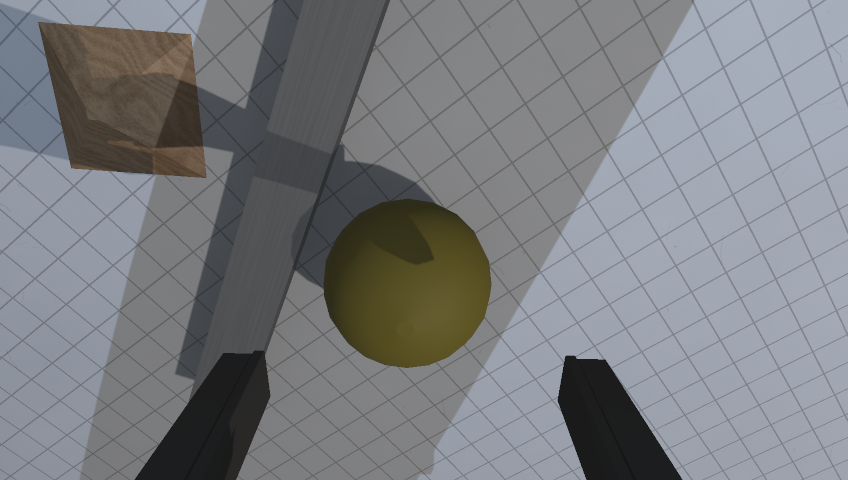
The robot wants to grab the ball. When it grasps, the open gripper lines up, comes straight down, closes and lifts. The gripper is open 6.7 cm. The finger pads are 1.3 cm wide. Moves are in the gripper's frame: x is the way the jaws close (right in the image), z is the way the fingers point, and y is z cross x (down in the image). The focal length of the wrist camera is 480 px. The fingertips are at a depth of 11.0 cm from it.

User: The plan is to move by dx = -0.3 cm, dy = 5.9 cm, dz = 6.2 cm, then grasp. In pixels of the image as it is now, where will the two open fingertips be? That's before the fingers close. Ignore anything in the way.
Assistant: [323, 389] and [492, 392]

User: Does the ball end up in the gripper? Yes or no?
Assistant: No

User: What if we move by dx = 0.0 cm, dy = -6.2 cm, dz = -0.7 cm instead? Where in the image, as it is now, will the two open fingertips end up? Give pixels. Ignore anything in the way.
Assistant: [215, 95] and [623, 104]

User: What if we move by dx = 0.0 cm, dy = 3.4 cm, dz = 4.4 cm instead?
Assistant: [317, 367] and [512, 370]

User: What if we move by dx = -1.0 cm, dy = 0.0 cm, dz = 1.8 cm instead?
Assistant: [252, 326] and [506, 331]

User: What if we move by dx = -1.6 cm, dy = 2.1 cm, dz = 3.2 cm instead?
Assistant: [255, 357] and [472, 361]

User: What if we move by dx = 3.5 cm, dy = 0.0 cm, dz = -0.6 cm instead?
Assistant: [422, 392] and [726, 397]

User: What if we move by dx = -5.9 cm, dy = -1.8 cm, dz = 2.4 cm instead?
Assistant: [57, 252] and [319, 257]
